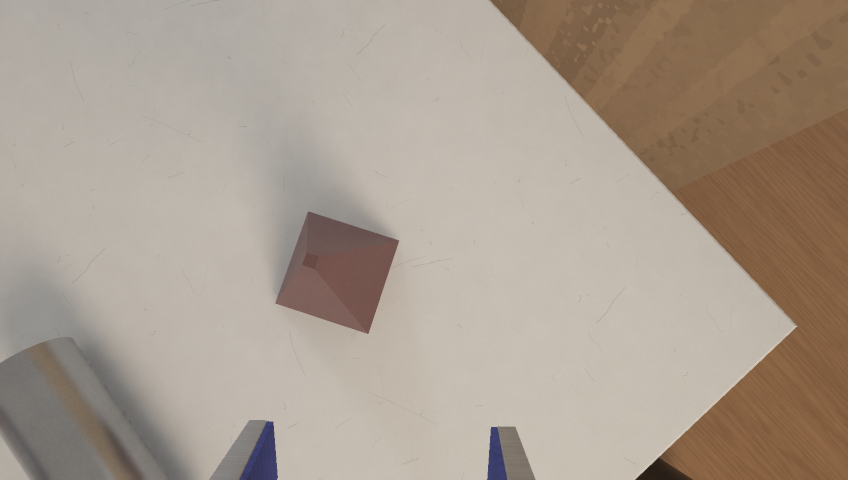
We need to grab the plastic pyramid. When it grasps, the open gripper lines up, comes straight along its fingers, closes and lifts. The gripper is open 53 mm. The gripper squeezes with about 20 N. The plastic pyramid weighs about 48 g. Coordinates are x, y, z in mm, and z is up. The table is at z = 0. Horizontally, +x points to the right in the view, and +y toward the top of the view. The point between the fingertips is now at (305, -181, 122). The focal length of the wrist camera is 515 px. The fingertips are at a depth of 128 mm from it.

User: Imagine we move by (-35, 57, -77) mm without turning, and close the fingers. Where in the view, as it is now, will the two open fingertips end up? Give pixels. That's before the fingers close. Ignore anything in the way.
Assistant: (250, 253) and (378, 256)

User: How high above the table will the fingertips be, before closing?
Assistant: 45 mm

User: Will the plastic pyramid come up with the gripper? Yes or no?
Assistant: Yes

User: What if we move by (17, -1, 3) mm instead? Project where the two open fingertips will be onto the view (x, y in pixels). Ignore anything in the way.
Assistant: (343, 455) and (561, 461)

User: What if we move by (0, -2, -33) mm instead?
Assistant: (306, 425) and (475, 429)

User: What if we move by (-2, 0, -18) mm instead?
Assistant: (288, 432) and (474, 437)

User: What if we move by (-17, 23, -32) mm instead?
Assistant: (255, 345) and (421, 349)

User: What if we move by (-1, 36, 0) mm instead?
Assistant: (276, 304) and (481, 309)

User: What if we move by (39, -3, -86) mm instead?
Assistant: (429, 400) and (557, 404)
